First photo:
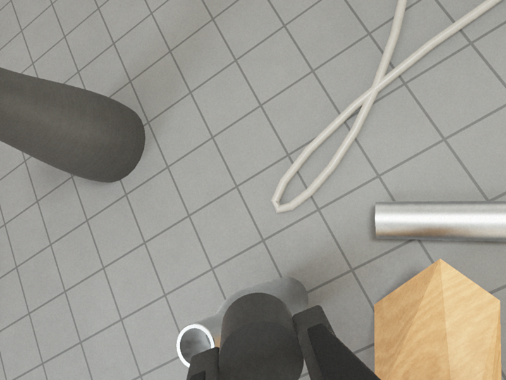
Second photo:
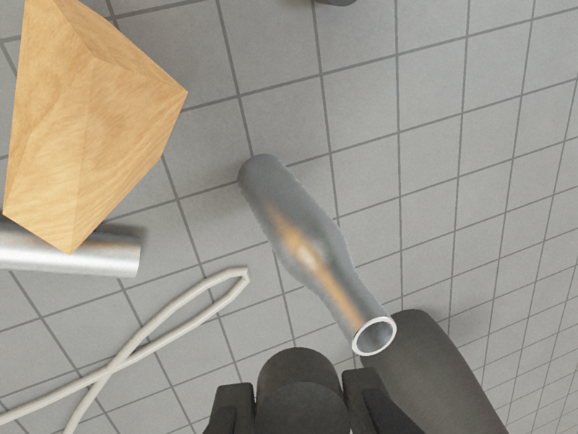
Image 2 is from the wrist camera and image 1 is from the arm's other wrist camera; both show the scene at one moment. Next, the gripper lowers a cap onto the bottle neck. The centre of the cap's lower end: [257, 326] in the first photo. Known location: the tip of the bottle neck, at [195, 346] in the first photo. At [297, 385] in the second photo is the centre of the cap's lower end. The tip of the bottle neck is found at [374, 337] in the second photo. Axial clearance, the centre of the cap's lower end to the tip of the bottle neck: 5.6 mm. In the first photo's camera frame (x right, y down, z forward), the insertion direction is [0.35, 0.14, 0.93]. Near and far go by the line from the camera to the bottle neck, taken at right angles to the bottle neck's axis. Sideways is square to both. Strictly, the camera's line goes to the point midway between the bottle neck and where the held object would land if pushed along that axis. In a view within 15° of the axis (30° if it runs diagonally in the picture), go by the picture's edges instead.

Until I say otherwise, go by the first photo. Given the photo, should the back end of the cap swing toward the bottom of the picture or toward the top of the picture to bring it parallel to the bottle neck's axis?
up
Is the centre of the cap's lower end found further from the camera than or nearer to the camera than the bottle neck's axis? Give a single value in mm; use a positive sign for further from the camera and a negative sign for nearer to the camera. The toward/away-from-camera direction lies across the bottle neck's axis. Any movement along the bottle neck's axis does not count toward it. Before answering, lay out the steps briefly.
The first photo: leading end at [257, 326], bottle neck at [195, 346]
The second photo: leading end at [297, 385], bottle neck at [374, 337]
Let g be the gap along the axis, d the offset away from the first photo's camera, and s the offset downward in the first photo
s ≈ 3.1 mm
In the first photo it looks -15.0 mm out along the axis: 0.53 g + 0.85 d - 0.02 s = -15.0
In the second photo it looks -1.1 mm out along the axis: 0.81 g + 0.18 d - 0.56 s = -1.1
Solving: g = 5.4 mm, d = -21.0 mm
So: -21.0
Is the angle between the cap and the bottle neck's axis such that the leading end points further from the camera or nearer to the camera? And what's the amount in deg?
further, 12 degrees
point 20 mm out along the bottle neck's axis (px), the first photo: [150, 370]
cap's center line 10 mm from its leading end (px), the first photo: [260, 349]
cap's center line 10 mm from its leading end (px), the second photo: [301, 413]
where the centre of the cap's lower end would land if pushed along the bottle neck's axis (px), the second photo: [289, 365]
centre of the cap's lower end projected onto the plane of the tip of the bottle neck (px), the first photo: [265, 321]
